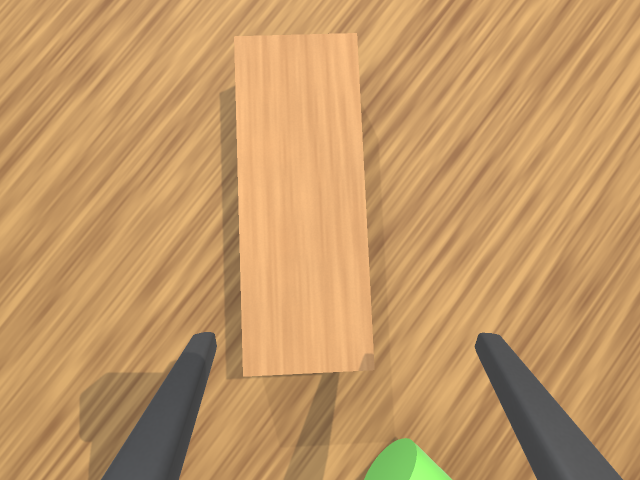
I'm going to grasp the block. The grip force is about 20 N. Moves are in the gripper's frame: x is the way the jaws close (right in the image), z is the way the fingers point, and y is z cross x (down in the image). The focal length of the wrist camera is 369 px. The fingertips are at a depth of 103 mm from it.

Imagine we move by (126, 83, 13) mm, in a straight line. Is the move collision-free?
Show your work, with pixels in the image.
Path of the gripper's tip: (347, 340) to (624, 457)
Height above the table: 100 mm to 42 mm
Nothing is in the way.
Answer: Yes

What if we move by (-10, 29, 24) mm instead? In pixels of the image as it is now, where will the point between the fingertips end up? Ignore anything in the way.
(310, 348)
